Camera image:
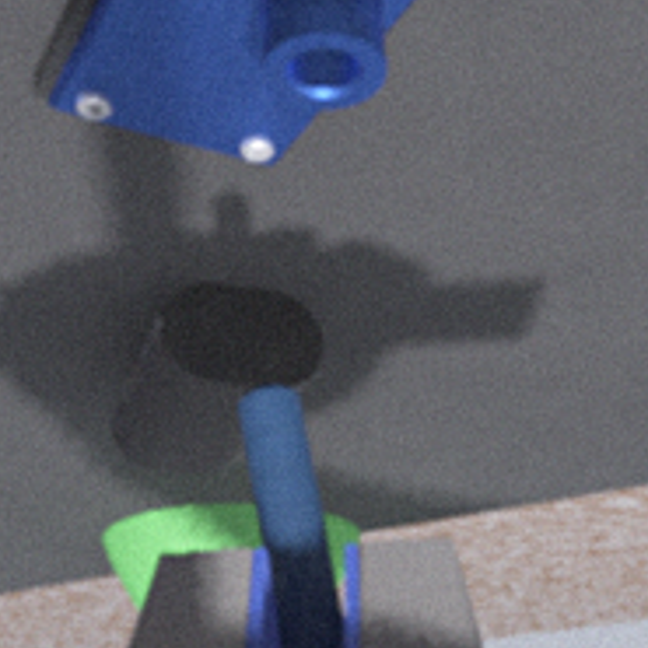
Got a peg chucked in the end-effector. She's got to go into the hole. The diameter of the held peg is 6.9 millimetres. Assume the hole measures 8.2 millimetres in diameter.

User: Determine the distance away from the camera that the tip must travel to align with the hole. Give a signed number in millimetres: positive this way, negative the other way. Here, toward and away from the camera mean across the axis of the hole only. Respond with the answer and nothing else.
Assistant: -2
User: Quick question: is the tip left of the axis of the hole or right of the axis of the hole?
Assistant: left
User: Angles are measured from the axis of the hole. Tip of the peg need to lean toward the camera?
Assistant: Yes
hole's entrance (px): (324, 73)
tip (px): (267, 393)
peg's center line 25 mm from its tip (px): (307, 607)
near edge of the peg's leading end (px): (266, 383)
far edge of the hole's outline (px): (324, 94)
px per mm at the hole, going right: 8.5
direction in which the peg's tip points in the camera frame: [-0.20, -0.91, 0.36]
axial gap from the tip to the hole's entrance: 39 mm
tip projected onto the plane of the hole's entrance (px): (261, 83)
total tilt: 10°
